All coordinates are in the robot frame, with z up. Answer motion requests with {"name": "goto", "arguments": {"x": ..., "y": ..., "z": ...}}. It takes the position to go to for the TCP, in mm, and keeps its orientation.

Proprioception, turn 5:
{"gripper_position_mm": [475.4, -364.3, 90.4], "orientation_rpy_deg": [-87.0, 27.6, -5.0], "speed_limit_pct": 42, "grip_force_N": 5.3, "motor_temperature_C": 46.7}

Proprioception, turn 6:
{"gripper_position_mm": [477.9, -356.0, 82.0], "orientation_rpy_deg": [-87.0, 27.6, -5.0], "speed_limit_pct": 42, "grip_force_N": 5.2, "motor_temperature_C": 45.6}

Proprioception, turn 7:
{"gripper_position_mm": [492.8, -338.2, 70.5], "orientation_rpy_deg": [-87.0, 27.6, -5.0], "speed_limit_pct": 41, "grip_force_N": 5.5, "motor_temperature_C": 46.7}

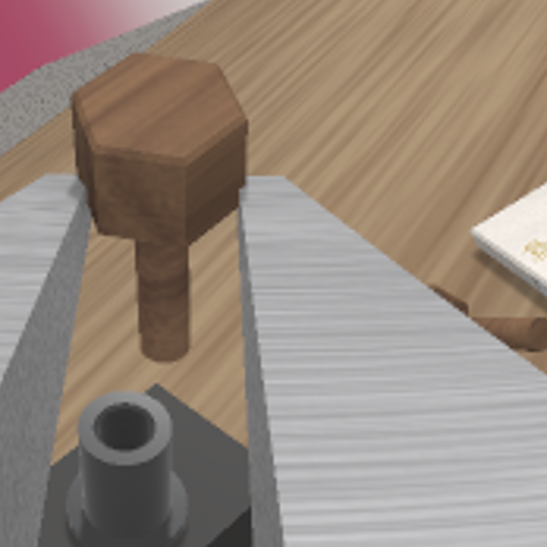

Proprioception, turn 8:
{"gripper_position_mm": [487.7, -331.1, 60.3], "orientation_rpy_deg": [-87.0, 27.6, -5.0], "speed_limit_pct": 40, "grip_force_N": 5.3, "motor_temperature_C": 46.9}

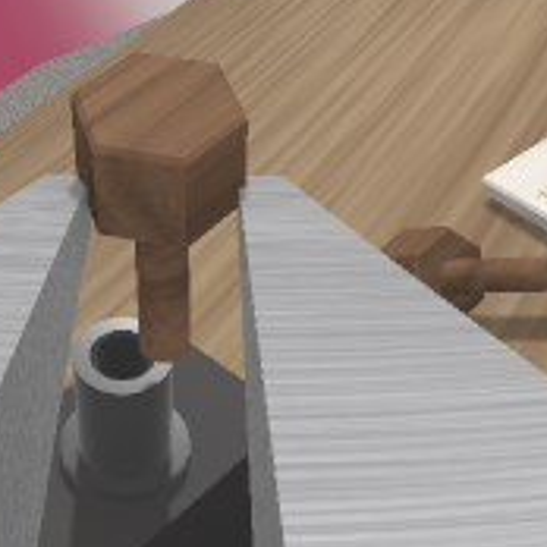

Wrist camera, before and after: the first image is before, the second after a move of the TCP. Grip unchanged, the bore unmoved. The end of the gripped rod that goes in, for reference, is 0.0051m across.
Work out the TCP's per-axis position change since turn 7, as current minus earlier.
[-5.1, 7.1, -10.2]
